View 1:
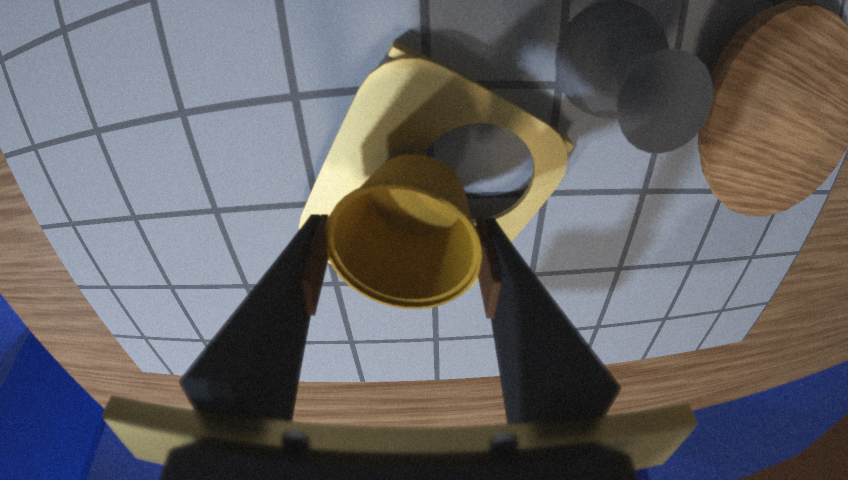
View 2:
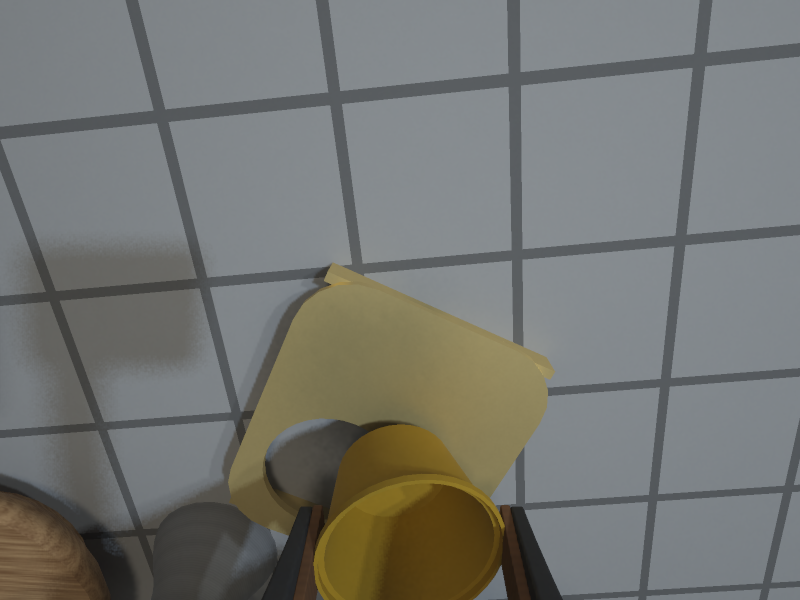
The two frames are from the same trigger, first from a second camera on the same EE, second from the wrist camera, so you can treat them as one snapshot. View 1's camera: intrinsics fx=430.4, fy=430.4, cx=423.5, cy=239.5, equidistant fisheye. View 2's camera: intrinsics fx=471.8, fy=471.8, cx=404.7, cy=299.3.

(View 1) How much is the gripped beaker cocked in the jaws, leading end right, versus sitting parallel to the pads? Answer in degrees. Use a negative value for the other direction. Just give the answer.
10

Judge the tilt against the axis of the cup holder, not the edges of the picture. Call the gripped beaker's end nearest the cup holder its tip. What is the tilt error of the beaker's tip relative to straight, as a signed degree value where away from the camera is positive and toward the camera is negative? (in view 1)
+3°

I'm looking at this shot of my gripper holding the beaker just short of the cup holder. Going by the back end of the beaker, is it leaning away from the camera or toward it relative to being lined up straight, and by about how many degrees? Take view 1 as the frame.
Toward the camera, 3°

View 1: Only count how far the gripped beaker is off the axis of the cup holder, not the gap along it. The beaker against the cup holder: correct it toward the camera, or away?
toward the camera
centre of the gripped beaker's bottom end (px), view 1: [416, 197]
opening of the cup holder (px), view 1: [477, 176]
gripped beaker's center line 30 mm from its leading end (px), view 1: [401, 253]
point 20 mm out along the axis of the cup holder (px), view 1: [485, 209]
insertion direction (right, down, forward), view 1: [-0.03, -0.64, 0.77]
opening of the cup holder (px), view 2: [328, 474]
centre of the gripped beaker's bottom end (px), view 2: [395, 472]
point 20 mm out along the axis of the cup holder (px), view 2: [317, 524]
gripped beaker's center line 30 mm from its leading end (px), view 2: [412, 557]
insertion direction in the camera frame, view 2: [0.01, -0.34, 0.94]
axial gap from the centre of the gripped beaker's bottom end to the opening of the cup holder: 0.006 m
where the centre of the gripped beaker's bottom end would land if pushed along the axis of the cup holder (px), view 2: [395, 459]
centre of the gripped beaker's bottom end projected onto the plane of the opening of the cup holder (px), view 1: [416, 188]

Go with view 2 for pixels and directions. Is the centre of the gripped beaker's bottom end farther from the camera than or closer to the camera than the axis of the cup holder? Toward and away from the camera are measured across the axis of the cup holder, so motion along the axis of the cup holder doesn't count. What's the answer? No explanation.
closer

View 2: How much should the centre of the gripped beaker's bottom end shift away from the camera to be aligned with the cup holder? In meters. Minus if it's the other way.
0.009
